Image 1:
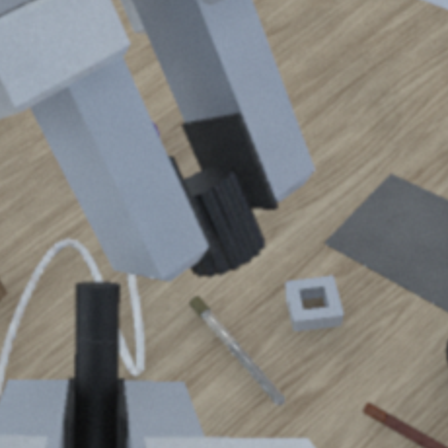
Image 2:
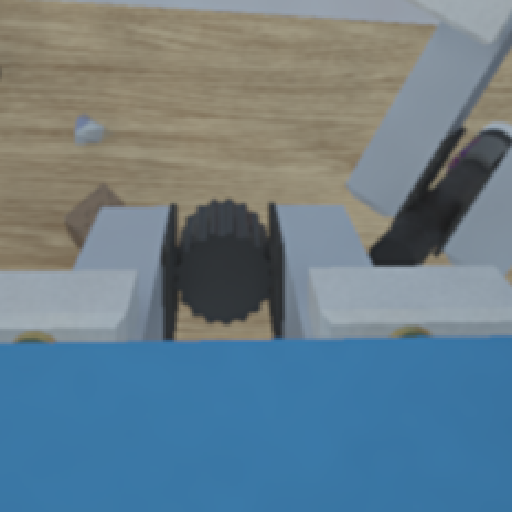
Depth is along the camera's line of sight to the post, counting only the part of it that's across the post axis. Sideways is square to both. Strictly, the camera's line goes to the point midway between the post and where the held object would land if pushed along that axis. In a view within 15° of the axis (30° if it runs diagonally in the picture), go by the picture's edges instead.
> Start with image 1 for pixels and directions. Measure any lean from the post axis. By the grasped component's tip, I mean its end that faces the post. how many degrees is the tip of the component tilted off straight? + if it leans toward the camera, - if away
-16°
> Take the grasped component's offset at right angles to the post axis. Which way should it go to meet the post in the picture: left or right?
Left
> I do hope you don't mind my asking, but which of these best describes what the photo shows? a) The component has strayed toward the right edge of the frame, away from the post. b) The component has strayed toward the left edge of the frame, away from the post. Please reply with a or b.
a
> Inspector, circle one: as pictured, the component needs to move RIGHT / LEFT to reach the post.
Left
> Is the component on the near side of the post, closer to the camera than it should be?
No
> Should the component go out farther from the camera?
No
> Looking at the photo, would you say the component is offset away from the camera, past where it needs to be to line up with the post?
Yes
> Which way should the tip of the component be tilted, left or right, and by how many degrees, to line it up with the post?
Left, 26 degrees
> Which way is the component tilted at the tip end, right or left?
Right
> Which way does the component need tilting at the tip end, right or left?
Left
